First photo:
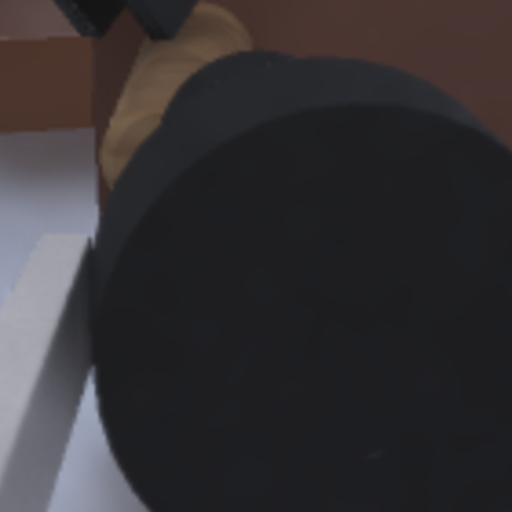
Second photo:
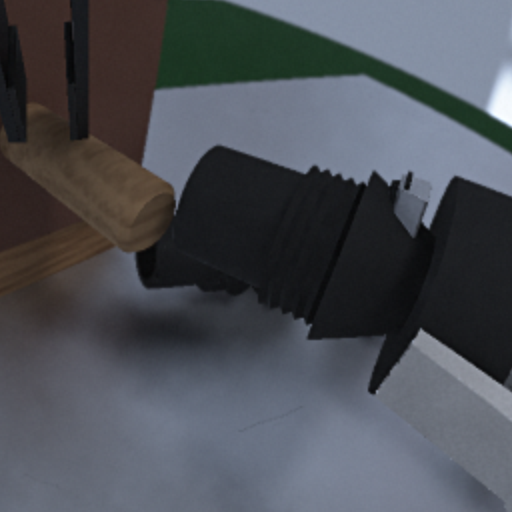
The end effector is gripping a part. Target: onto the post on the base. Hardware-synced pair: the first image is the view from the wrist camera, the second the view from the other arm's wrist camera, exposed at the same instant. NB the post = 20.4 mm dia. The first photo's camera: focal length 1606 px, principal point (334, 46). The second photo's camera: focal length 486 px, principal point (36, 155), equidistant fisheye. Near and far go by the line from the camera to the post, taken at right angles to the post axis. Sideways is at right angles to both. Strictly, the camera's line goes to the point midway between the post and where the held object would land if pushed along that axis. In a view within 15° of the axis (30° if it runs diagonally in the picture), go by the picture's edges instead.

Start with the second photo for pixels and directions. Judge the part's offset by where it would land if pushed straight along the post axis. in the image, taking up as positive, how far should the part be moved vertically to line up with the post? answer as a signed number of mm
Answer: -11.5 mm

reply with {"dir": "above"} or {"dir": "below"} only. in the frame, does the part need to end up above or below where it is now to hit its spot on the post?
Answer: {"dir": "below"}

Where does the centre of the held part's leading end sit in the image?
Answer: (202, 199)

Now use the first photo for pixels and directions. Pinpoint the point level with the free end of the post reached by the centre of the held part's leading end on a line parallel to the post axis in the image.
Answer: (257, 137)

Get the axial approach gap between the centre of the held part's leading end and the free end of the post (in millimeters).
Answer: 4.0 mm

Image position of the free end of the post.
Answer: (167, 164)

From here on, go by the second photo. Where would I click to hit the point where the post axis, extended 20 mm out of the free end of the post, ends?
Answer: (215, 266)

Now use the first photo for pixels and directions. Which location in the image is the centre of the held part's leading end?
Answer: (255, 146)

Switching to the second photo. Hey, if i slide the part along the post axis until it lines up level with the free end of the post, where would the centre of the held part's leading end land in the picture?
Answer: (191, 192)

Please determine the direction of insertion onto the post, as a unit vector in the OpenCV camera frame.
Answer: [-0.57, -0.42, 0.71]

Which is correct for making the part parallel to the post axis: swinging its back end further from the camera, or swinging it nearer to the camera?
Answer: Nearer

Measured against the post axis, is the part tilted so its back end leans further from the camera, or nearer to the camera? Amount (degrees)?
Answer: Further, 5°

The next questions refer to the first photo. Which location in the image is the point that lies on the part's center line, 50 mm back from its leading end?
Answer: (307, 256)

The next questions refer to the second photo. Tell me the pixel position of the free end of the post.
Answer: (153, 222)

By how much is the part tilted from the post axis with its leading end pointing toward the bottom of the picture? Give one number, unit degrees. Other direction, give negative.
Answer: 10

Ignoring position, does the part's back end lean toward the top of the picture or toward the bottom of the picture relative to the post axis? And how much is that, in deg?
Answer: Up, 10°

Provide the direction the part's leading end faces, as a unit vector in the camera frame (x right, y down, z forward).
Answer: [-0.70, -0.30, 0.65]

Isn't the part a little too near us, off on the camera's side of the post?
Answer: No

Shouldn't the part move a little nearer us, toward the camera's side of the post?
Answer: Yes

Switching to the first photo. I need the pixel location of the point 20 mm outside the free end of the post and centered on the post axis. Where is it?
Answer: (152, 216)

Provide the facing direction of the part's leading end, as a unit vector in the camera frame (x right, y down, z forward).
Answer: [-0.17, -0.19, 0.97]
